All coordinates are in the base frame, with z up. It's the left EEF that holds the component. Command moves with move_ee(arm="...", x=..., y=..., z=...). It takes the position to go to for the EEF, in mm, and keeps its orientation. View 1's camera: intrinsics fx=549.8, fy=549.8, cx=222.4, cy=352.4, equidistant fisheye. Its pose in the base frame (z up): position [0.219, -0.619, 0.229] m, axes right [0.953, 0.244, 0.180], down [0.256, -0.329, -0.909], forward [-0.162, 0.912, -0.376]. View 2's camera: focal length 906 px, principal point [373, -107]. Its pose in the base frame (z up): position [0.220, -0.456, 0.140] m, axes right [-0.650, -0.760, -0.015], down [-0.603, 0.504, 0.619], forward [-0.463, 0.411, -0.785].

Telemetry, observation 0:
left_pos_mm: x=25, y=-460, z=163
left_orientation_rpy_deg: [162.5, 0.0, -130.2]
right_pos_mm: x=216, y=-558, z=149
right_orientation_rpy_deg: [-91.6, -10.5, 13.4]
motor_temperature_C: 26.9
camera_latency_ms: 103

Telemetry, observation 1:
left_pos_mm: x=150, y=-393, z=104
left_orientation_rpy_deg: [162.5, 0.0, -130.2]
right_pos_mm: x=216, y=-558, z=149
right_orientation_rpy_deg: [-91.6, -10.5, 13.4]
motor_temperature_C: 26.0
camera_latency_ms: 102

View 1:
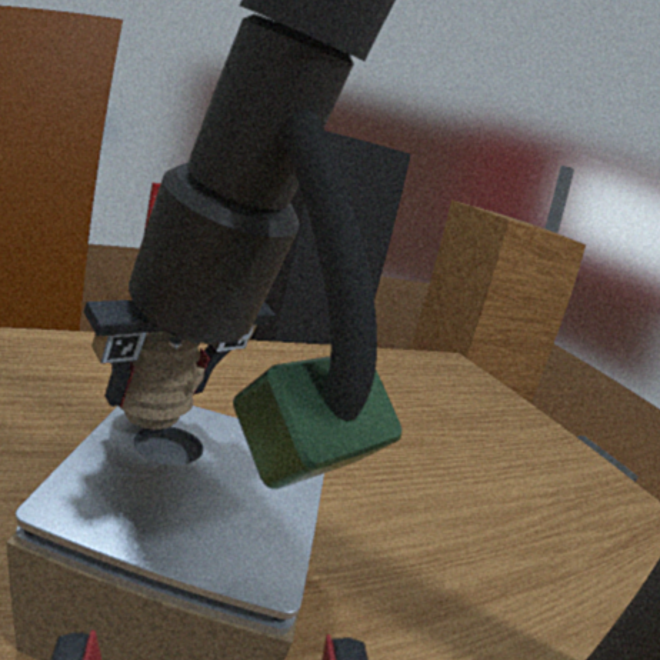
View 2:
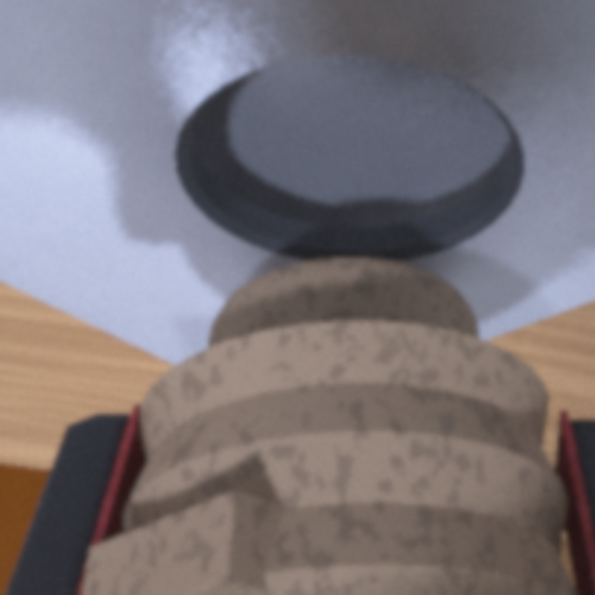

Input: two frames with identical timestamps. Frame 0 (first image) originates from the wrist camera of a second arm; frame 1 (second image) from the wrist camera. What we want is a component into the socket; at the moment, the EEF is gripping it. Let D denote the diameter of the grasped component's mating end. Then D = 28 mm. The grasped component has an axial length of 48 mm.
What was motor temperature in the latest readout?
26.0 C
